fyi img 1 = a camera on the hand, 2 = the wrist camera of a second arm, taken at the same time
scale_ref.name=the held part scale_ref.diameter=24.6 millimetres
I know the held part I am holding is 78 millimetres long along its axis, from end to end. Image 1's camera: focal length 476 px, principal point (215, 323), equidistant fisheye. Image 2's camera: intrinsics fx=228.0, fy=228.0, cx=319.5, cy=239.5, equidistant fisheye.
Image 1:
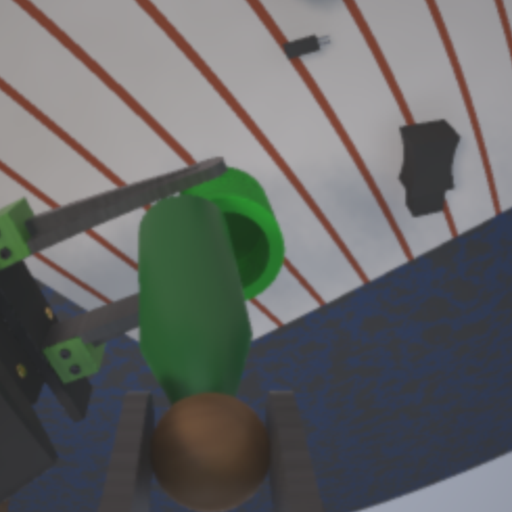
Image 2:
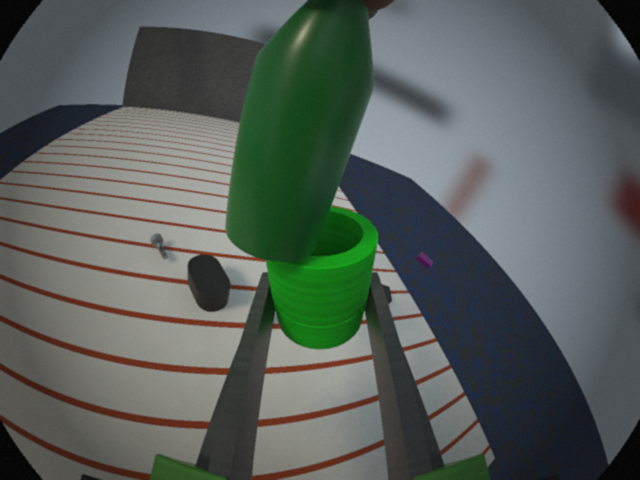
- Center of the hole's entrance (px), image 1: (226, 253)
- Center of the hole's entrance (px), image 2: (320, 229)
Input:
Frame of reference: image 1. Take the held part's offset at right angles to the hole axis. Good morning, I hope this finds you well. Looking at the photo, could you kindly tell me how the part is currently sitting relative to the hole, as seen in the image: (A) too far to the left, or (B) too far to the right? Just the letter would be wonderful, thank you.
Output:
A
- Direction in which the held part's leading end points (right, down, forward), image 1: [-0.12, -0.73, 0.67]
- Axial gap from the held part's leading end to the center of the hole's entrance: 4.6 mm
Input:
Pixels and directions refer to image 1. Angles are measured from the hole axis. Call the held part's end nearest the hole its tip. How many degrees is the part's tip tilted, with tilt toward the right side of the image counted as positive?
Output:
-6°
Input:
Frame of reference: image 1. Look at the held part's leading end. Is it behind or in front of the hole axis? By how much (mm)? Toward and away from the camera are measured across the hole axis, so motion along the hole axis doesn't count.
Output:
In front, 8.6 mm
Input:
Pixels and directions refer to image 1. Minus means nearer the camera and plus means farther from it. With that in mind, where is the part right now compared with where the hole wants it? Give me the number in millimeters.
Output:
-8.6 mm
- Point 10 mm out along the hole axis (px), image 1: (227, 267)
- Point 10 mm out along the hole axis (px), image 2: (320, 198)
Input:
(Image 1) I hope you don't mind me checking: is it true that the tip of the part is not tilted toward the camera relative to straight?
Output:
No
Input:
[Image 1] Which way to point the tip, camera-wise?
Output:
Away from the camera.
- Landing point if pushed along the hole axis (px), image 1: (183, 225)
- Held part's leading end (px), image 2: (272, 231)
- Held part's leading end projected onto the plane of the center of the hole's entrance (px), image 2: (273, 245)
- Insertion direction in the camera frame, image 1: [-0.02, -0.52, 0.85]
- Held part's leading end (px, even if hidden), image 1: (182, 231)
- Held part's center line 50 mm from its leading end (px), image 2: (329, 30)
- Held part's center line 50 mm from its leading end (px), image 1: (200, 377)
